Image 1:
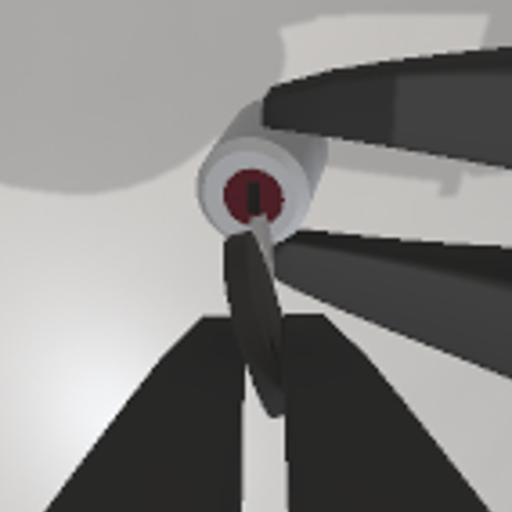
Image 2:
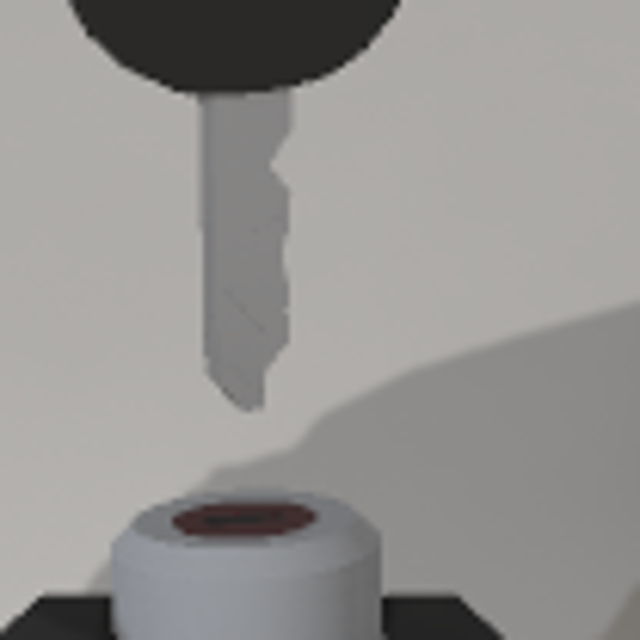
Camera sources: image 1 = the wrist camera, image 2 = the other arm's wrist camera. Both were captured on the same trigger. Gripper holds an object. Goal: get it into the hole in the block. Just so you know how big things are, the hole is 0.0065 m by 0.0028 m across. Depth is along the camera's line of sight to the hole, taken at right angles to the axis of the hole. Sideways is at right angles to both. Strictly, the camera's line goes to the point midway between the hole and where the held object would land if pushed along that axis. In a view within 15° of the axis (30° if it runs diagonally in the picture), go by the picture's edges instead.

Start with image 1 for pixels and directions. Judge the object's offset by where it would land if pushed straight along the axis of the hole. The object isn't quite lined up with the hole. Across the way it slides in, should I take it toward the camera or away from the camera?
away
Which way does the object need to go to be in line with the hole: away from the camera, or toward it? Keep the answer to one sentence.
It needs to go away from the camera.
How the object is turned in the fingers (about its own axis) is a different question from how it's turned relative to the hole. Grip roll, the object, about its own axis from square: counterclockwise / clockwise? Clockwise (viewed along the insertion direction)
Counterclockwise
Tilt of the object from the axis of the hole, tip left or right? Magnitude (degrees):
Left, 11 degrees
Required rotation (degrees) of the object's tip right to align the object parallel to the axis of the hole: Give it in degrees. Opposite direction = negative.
11
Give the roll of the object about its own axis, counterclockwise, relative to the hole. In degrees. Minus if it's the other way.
16
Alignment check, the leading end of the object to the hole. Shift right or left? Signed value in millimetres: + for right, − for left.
-3
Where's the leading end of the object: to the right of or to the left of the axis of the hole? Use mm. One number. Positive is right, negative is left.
3
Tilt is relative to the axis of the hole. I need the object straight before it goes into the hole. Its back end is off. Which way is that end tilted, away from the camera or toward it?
Toward the camera.
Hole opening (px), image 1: (253, 198)
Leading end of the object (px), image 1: (261, 220)
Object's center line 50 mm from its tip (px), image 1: (261, 370)
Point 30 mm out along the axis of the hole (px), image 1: (216, 267)
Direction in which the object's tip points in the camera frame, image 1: [0.01, -0.54, 0.84]
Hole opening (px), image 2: (244, 519)
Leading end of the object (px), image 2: (248, 405)
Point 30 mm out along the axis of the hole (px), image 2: (228, 145)
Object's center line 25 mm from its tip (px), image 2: (244, 77)
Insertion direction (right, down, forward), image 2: [0.05, 0.95, 0.31]
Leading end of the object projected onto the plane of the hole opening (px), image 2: (253, 530)
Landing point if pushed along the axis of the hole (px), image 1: (271, 198)
